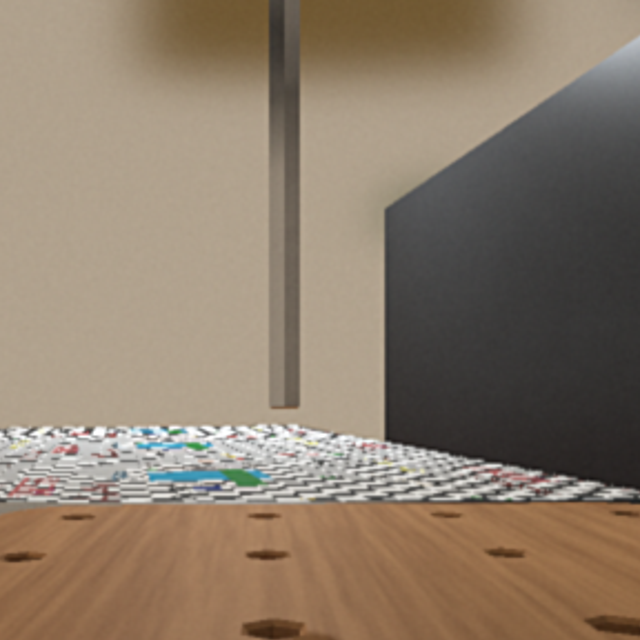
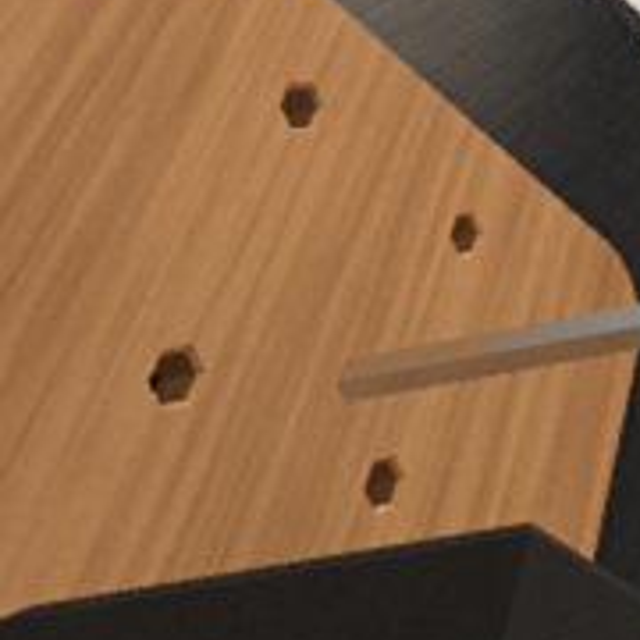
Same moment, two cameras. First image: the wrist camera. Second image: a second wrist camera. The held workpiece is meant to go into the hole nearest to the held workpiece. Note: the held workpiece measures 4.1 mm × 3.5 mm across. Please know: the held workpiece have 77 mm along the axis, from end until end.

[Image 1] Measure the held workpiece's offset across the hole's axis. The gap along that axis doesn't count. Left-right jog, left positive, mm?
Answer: 2 mm
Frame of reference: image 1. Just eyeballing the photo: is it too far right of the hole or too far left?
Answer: It's too far right.
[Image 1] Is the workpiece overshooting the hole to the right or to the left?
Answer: right
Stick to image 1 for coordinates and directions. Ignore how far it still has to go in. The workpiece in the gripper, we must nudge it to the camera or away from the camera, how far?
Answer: Away from the camera, 2 mm.
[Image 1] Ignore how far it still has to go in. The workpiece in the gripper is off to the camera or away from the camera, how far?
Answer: To the camera, 2 mm.
